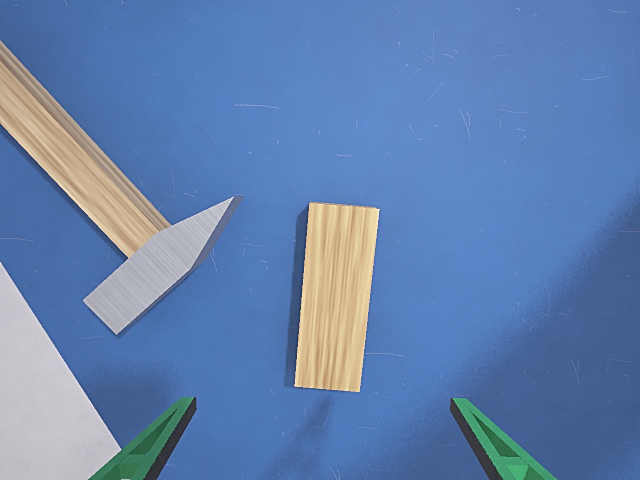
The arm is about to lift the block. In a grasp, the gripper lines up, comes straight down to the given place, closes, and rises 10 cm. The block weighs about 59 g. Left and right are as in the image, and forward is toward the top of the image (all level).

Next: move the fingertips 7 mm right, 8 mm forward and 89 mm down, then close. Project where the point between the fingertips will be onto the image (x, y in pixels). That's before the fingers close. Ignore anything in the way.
[335, 301]

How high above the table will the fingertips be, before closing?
24 mm

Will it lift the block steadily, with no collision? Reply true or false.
false
